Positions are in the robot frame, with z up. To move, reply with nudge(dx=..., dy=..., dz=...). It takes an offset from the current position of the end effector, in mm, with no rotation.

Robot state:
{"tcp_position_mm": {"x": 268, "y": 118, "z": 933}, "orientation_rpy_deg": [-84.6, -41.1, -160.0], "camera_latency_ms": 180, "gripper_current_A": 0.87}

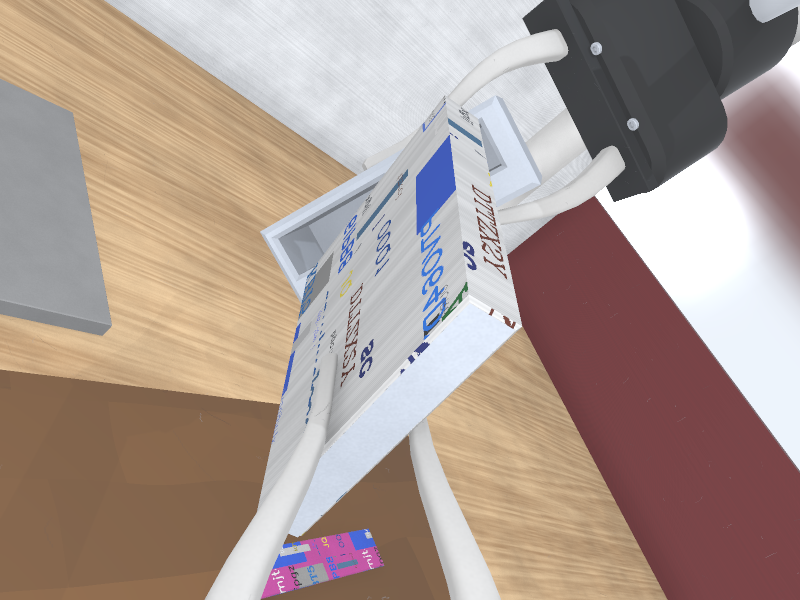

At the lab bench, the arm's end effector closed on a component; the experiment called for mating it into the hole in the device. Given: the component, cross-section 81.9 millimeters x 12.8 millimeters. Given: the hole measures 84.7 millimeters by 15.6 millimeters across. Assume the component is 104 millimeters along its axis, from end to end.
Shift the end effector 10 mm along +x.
nudge(dx=10, dy=0, dz=0)
